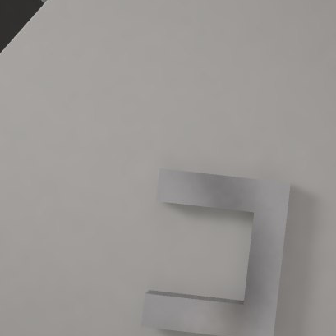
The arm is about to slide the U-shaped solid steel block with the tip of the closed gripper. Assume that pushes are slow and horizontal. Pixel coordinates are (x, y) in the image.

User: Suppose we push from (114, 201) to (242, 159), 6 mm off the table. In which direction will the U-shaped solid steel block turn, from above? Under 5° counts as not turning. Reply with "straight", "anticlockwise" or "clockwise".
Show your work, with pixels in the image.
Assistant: In the image, it goes mostly right.
The center of mass is at (229, 255).
The push's line passes above the center of mass.
Pushing right, above the center of mass, turns it clockwise.
Answer: clockwise
